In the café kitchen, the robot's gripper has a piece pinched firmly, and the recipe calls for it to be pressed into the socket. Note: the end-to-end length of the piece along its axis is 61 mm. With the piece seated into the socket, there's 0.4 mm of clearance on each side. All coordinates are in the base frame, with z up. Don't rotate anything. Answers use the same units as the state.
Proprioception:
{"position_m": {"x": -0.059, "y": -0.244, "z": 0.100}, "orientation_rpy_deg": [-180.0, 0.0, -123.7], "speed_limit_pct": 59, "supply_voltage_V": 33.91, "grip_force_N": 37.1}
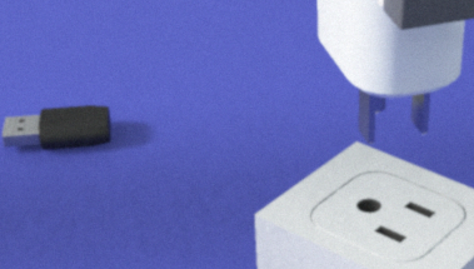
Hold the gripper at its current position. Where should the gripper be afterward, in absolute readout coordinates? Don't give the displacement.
{"x": -0.059, "y": -0.244, "z": 0.100}
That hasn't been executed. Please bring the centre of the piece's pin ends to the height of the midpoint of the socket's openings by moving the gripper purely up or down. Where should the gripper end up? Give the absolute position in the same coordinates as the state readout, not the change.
{"x": -0.059, "y": -0.244, "z": 0.071}
